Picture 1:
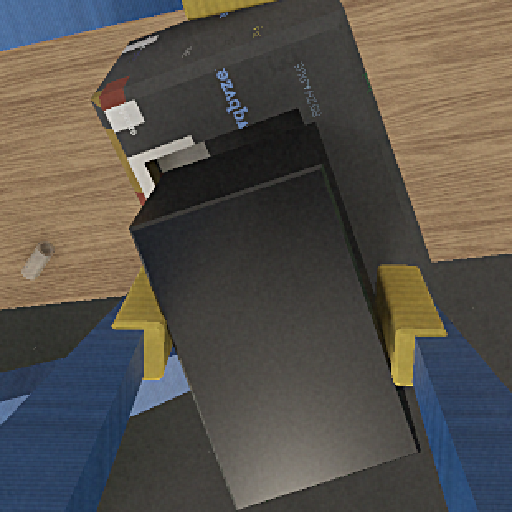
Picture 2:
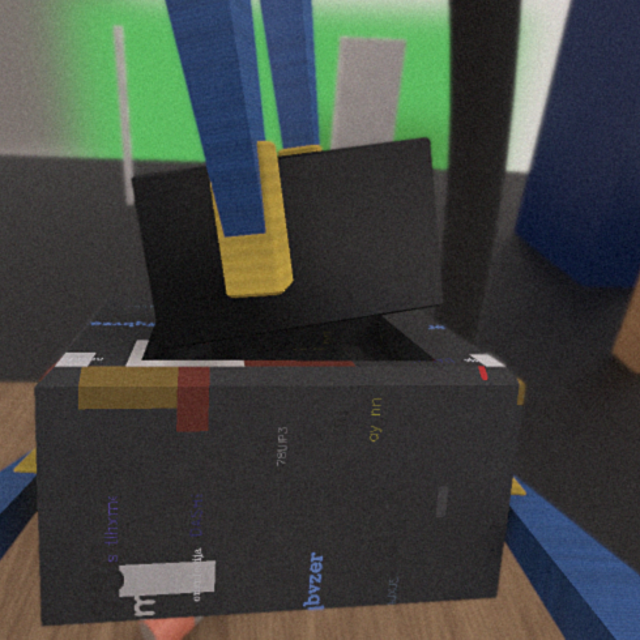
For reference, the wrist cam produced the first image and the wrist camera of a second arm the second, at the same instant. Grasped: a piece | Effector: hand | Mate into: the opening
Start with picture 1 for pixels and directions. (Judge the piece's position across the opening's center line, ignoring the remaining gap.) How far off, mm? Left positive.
-2 mm

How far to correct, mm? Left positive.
2 mm

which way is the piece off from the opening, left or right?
right

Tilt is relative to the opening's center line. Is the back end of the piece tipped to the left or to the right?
left

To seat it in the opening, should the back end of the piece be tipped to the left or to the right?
right

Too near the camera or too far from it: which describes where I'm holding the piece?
Too far from it.

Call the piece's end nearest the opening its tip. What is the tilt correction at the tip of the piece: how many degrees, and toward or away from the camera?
10° toward the camera

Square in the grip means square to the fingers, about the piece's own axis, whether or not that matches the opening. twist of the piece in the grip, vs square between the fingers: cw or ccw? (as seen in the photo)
ccw
